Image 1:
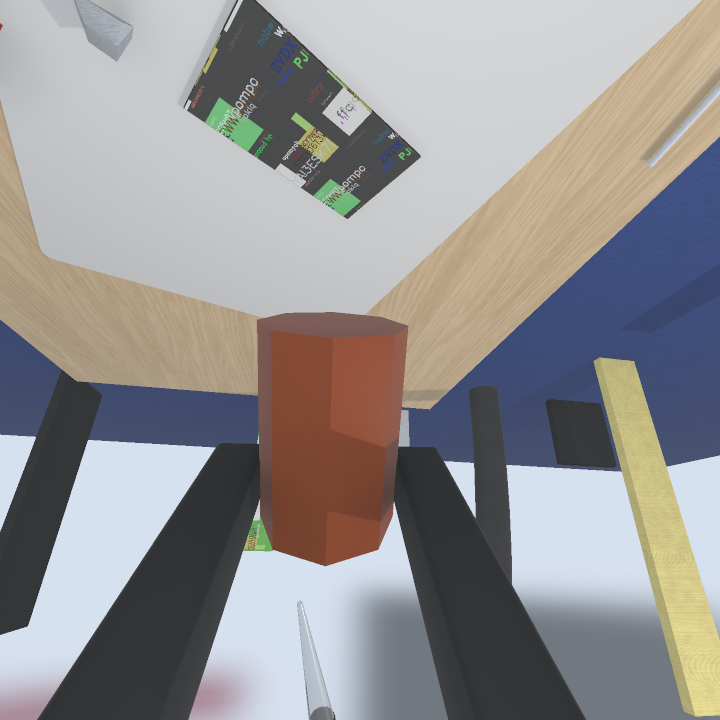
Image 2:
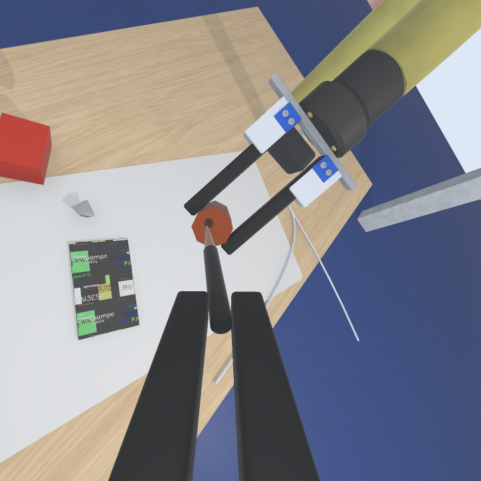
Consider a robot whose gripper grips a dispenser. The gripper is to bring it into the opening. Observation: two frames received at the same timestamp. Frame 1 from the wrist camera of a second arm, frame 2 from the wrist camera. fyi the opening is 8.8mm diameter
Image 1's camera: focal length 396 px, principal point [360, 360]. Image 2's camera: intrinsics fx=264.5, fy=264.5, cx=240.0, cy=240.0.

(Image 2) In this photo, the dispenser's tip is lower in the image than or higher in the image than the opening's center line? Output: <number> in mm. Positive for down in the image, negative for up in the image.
-2.5

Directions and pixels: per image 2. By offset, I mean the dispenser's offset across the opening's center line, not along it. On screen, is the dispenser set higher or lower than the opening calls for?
higher

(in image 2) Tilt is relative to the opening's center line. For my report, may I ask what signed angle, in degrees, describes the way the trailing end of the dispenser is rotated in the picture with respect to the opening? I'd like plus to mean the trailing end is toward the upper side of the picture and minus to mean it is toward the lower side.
-7°

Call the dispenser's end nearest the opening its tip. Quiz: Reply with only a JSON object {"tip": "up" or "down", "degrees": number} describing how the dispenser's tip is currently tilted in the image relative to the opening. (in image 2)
{"tip": "up", "degrees": 7}

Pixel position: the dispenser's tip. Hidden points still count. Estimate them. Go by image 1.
[299, 602]

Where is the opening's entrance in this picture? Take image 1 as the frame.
[307, 518]

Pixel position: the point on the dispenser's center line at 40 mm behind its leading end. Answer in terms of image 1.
[318, 704]

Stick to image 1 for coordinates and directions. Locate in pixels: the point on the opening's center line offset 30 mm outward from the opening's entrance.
[306, 606]

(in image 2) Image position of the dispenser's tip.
[206, 226]

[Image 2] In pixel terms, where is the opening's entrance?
[208, 223]

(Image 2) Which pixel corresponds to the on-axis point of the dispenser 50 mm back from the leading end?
[210, 253]

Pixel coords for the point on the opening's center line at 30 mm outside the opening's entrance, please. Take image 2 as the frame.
[206, 230]

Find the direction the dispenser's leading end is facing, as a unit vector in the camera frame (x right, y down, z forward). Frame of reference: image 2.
[-0.16, -0.37, 0.92]

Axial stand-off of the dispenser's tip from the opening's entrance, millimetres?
26.8 mm

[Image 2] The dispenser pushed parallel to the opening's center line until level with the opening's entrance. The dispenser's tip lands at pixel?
[208, 220]

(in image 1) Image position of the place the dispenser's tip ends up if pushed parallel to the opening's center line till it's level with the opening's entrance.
[300, 522]
